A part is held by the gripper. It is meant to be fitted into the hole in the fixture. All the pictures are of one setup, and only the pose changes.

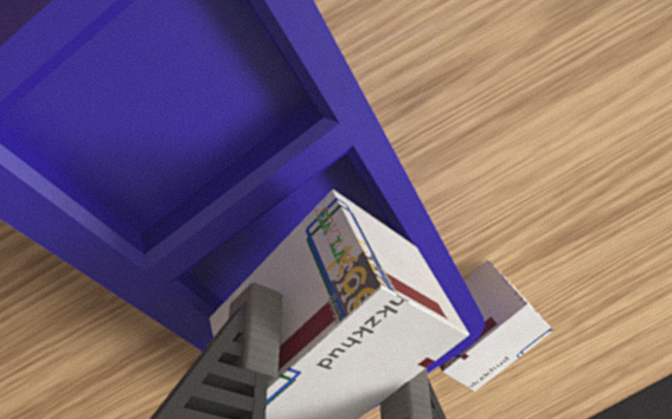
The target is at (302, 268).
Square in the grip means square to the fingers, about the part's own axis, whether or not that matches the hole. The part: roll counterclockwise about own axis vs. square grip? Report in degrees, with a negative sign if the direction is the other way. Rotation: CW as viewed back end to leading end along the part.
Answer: -9
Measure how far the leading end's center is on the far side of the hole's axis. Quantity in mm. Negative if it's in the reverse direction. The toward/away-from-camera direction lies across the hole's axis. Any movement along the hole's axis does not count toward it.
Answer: -2.6
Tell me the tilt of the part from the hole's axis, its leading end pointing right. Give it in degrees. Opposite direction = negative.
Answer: +4
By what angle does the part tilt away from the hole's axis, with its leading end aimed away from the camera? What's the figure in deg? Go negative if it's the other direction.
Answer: -3
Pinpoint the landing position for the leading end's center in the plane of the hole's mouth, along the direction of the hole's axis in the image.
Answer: (302, 259)
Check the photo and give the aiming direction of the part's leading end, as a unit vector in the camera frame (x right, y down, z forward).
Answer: [-0.30, -0.73, 0.61]
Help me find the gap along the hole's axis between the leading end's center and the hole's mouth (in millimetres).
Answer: 8.6 mm

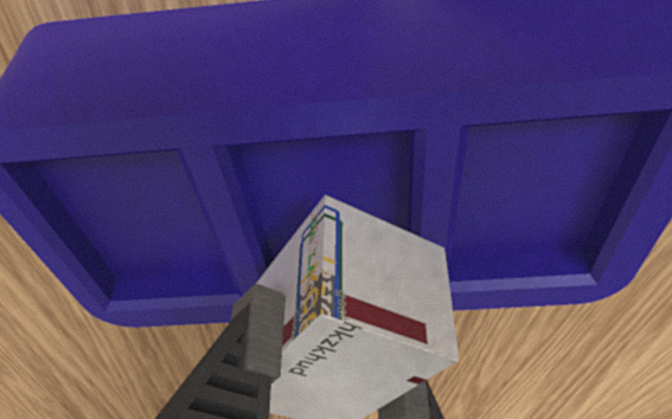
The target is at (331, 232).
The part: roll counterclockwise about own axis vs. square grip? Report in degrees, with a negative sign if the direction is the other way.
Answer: +6
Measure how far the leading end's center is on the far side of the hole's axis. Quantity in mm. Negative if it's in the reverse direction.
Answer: +7.5
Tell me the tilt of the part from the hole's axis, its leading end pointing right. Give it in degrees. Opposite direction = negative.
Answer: +1
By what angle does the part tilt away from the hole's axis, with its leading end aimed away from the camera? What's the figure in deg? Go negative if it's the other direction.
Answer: 0
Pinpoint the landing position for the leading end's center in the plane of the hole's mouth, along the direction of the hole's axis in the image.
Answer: (336, 254)
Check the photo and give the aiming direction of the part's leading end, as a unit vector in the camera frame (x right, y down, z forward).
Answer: [0.01, -0.84, 0.55]
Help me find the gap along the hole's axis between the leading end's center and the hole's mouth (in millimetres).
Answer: 6.5 mm

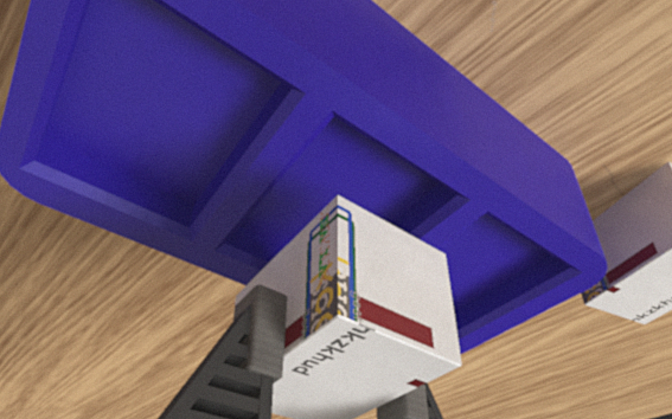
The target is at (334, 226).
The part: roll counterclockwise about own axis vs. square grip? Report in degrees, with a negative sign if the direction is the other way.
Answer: 0
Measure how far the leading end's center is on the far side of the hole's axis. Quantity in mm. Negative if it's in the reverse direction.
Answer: 0.0
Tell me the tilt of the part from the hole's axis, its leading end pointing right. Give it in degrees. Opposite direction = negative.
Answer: 0
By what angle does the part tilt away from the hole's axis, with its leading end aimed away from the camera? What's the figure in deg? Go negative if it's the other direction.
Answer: 0
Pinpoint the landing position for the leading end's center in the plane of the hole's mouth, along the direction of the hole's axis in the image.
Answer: (334, 226)
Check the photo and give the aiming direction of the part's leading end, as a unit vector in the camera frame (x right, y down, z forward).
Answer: [0.00, -0.84, 0.54]
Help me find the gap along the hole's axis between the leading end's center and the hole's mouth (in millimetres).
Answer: 15.1 mm

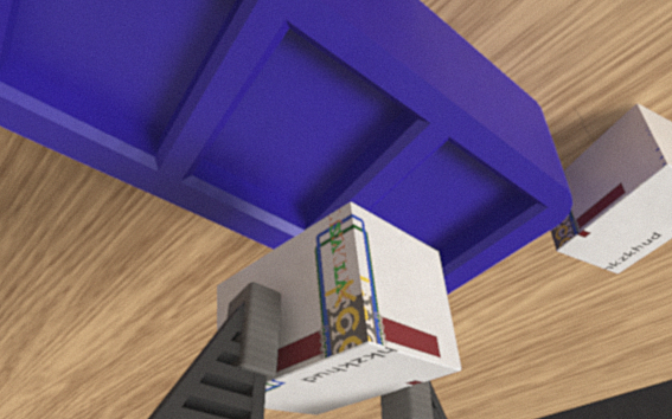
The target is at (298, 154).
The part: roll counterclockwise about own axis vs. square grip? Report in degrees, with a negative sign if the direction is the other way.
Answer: -10
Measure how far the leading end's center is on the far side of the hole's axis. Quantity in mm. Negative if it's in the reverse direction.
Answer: +5.6
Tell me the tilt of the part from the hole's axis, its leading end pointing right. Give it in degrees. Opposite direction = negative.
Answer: -6
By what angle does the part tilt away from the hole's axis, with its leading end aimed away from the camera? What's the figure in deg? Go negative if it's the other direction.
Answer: -10
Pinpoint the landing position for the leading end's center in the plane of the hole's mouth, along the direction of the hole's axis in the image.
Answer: (326, 173)
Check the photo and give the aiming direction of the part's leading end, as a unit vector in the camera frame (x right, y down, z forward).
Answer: [-0.10, -0.92, 0.38]
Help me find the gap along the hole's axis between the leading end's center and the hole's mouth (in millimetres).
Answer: 31.1 mm

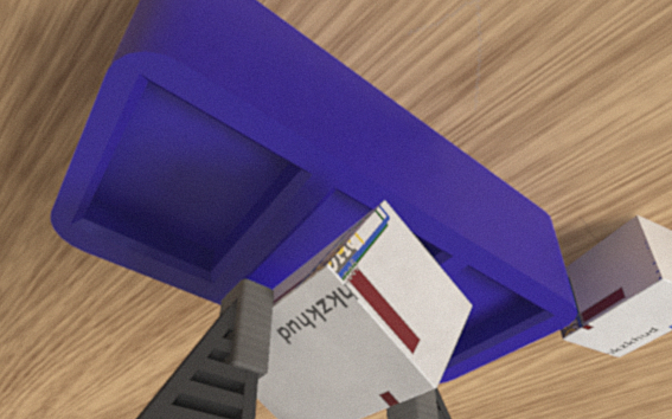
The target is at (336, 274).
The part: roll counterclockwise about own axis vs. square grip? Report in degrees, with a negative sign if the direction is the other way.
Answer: -3
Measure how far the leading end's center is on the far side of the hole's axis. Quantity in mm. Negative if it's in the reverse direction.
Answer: -16.7
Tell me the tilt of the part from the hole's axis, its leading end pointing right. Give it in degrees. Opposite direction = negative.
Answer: +23
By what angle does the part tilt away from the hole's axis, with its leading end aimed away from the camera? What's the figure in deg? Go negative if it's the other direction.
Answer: +19
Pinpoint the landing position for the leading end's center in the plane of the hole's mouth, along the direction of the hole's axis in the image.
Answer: (363, 234)
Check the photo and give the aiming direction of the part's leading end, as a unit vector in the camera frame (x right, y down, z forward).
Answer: [0.42, -0.55, 0.72]
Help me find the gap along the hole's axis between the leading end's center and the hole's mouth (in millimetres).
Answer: 19.5 mm

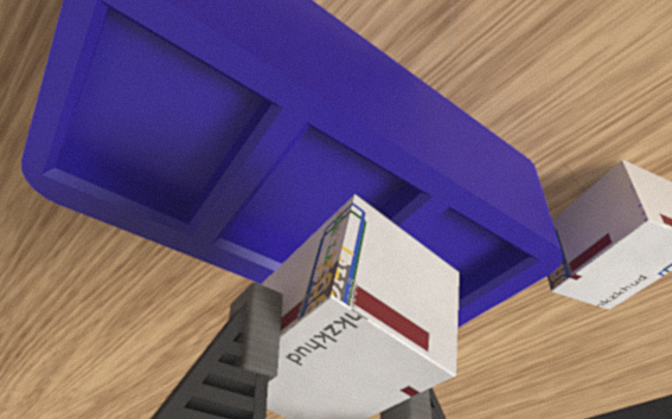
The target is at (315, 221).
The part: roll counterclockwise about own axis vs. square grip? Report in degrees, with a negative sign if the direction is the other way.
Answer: 0
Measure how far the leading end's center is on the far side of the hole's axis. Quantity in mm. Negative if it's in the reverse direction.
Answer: -10.2
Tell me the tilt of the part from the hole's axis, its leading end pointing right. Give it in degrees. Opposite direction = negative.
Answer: +10
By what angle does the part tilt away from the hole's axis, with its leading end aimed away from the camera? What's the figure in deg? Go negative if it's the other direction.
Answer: +7
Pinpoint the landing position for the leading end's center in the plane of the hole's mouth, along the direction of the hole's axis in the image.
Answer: (346, 195)
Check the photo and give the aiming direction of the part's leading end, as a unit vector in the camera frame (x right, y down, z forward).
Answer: [0.17, -0.76, 0.63]
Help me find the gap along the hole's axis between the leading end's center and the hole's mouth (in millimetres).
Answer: 28.8 mm

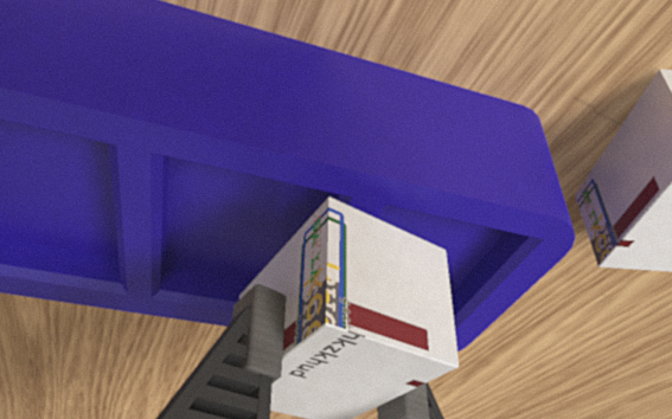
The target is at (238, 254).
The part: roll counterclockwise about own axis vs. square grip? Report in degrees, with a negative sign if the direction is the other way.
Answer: +4
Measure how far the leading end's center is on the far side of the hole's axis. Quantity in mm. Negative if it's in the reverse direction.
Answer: -4.0
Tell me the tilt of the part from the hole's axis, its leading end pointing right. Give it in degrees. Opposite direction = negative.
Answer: 0
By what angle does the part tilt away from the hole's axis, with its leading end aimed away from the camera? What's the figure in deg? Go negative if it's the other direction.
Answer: -2
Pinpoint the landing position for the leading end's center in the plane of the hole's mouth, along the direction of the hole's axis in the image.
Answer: (335, 252)
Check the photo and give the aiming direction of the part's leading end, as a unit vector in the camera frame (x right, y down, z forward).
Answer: [0.01, -0.87, 0.50]
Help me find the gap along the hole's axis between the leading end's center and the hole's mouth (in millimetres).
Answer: 6.3 mm

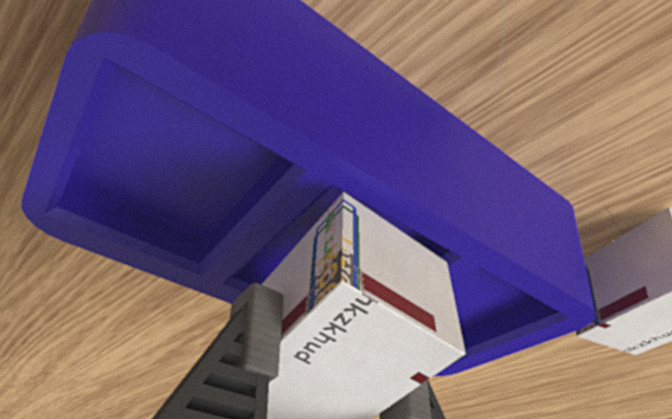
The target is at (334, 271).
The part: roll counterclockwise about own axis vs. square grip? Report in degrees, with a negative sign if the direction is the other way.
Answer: -1
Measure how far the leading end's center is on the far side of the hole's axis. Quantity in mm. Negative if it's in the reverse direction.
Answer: -9.8
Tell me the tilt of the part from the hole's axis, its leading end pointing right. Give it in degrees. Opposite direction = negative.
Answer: -1
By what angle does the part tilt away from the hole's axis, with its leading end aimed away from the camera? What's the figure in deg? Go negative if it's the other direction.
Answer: +17
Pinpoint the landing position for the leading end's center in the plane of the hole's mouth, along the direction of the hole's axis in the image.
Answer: (341, 249)
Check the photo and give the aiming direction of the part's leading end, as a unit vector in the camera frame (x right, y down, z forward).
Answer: [0.02, -0.71, 0.71]
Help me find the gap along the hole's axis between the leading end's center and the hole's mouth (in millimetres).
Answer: 10.3 mm
